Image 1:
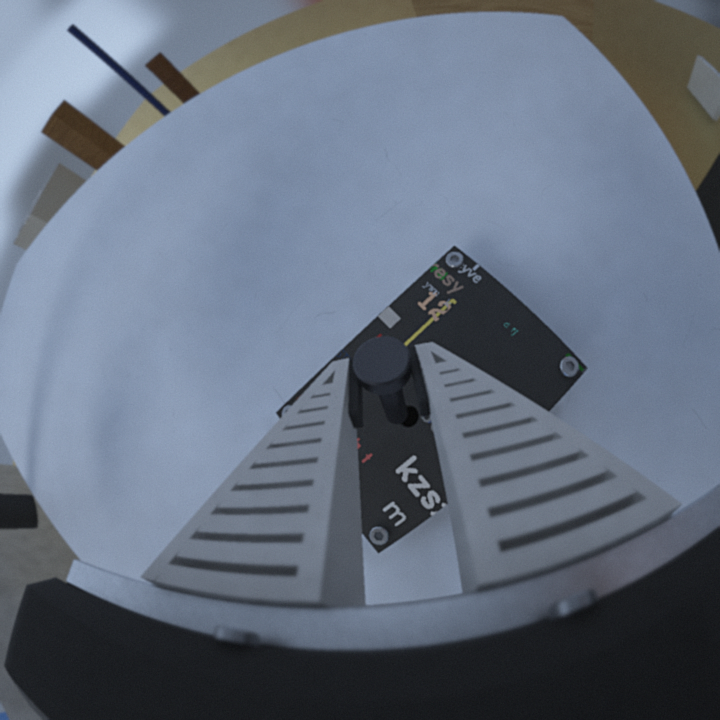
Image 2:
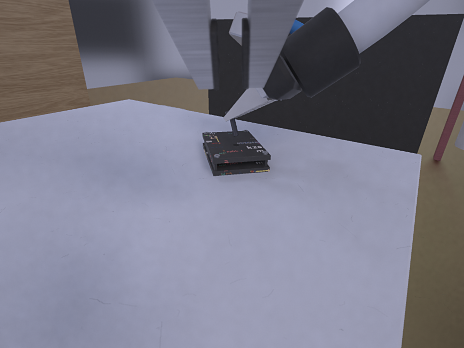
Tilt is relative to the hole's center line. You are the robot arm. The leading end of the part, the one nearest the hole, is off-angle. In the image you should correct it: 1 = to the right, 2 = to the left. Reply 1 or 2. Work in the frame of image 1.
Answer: 1
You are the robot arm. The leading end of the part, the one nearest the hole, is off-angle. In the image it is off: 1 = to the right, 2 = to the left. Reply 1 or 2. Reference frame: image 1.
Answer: 2
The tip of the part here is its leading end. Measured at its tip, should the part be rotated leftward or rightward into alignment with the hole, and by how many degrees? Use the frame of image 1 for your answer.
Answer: Rightward, 6.0°
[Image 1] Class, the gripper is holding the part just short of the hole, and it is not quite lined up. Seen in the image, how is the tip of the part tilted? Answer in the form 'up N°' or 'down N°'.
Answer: down 19.3°
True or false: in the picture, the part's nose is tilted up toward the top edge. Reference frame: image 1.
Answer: False
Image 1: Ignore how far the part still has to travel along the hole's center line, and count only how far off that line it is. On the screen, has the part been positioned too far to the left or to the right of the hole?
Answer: It has been positioned too far to the left.
